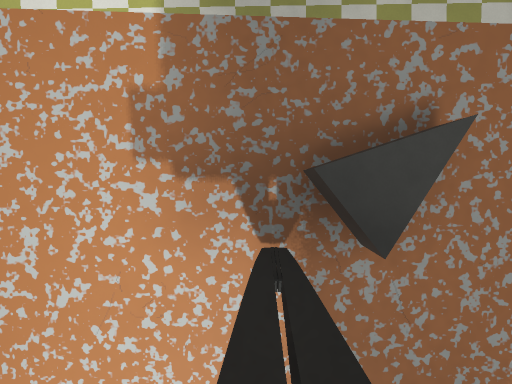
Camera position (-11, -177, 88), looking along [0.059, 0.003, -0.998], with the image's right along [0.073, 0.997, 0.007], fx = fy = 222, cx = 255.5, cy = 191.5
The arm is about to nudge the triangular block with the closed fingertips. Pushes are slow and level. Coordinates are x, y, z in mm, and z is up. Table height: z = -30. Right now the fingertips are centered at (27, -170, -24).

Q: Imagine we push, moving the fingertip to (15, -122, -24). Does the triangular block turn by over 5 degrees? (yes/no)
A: yes

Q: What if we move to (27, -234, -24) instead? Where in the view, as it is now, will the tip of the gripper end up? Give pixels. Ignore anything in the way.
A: (149, 261)
